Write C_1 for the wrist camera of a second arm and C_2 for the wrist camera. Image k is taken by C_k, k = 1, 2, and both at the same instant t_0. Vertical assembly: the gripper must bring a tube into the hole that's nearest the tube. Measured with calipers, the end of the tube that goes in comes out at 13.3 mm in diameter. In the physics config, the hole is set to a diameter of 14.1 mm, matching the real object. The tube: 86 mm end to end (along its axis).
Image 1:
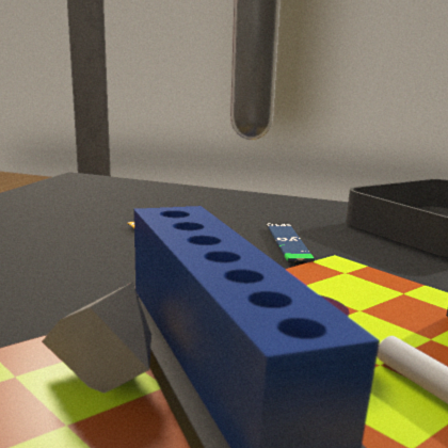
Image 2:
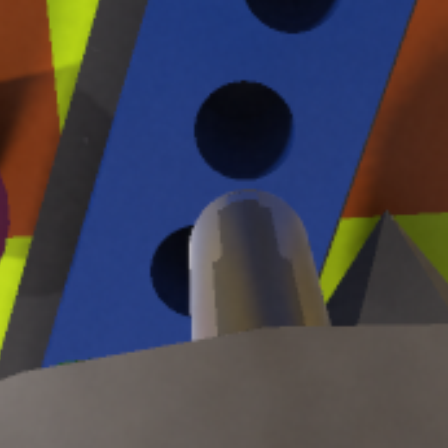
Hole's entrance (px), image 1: (243, 276)
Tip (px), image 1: (250, 139)
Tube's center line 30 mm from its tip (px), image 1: (255, 32)
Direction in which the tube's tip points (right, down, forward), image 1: [-0.03, 0.91, 0.42]
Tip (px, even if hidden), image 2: (246, 232)
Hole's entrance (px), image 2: (244, 131)
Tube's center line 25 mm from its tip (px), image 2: (257, 303)
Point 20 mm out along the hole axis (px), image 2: (248, 166)
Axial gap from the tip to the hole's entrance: 44.9 mm
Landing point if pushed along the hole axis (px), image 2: (239, 141)
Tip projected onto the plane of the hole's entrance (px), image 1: (242, 274)
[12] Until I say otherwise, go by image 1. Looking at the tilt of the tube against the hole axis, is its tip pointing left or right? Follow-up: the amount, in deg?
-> Right, 1 deg
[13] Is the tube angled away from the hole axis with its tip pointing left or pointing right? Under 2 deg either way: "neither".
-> neither
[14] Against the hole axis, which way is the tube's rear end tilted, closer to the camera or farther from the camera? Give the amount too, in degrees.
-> Closer, 1 deg
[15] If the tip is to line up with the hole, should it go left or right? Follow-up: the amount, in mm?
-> Right, 0.4 mm
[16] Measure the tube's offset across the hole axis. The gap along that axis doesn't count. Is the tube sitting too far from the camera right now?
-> Yes
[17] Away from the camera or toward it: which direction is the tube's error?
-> Away from the camera.
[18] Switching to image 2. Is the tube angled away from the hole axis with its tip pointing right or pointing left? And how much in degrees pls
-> Left, 1 deg
